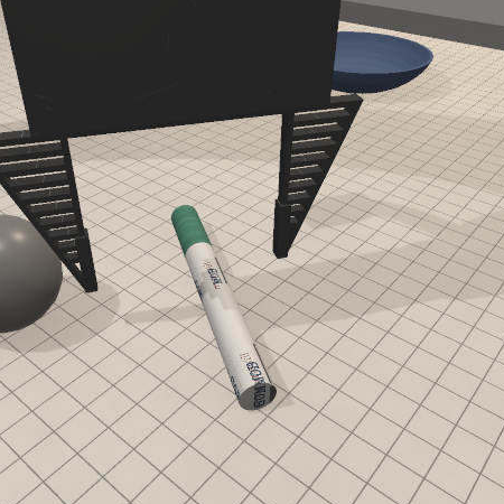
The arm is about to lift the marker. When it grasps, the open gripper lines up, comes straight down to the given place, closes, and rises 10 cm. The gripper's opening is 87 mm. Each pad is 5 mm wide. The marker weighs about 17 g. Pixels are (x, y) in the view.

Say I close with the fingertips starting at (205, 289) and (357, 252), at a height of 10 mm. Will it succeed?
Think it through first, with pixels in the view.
Way in: a finger hits the marker at (206, 286).
Answer: No.
